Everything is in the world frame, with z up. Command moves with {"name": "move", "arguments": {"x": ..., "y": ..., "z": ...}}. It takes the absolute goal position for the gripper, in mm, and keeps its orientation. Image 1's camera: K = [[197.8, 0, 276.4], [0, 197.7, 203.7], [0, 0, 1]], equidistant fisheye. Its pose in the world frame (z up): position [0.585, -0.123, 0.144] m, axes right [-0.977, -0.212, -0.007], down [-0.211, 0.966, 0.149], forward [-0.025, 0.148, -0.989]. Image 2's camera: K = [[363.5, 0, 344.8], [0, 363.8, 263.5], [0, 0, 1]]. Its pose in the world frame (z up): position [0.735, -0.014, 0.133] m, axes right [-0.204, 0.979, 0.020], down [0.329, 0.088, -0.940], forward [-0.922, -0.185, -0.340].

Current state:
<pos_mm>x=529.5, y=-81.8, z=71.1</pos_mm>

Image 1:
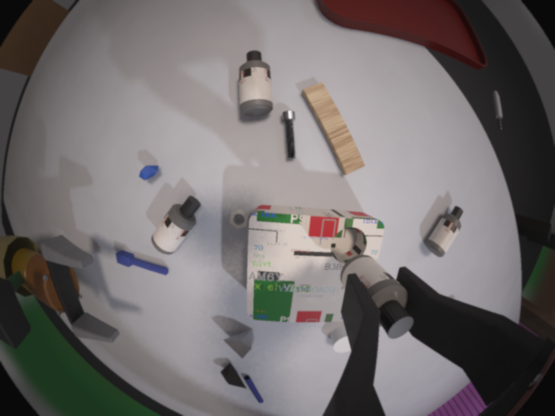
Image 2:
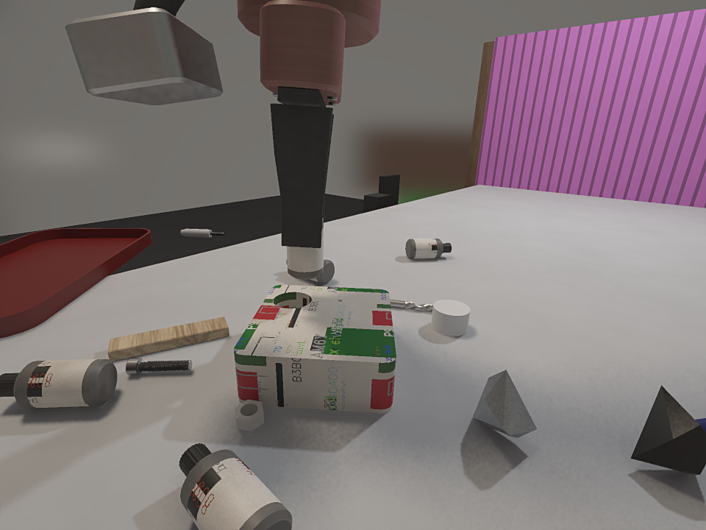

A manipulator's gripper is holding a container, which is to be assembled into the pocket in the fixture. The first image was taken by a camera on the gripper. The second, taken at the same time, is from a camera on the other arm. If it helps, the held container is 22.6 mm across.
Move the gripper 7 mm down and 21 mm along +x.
{"name": "move", "arguments": {"x": 550.5, "y": -81.8, "z": 64.1}}
